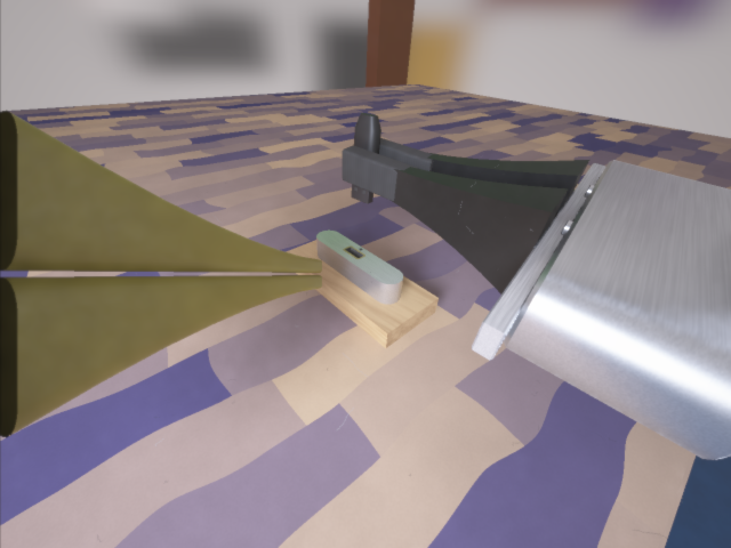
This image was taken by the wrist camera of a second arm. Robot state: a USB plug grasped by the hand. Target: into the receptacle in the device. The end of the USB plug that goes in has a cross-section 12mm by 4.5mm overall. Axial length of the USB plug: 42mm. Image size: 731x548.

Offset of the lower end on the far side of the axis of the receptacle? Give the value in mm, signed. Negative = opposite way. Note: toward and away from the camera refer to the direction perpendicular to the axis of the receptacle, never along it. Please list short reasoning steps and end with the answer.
Lower end at (361, 199), receptacle at (354, 252)
Gap along the axis ≈ 32.6 mm
Pushed straight in, it lands at (360, 250)
Its miss has a component of 2.4 px to the far side
Scale that way ≈ 0.9 px/mm
Offset = 2.4 / 0.9 = 2.7 mm
So: 2.7
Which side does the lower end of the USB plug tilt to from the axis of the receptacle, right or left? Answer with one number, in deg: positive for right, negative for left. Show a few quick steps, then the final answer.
Lower end at (361, 199)
30 mm back along its center line: (366, 141)
If it were straight, that would be at (363, 142)
The difference has a component of 3.2 px right
At about 2.04 px/mm, that's 3.2 / 2.04 = 1.6 mm
Its top leans asin(1.6 / 30) = 3° that way, so its lower end points left
So: -3
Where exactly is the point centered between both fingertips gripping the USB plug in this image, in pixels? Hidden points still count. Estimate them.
(359, 157)
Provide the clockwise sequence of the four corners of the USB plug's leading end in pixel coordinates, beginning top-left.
(350, 197), (356, 195), (372, 202), (367, 204)
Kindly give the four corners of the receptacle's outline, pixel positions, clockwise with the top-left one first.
(344, 249), (350, 246), (364, 255), (357, 258)
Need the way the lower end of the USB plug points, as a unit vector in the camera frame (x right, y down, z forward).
[-0.09, 0.82, 0.56]
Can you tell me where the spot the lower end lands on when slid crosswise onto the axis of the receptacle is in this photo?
(355, 201)
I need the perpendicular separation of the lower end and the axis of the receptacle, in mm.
4.4
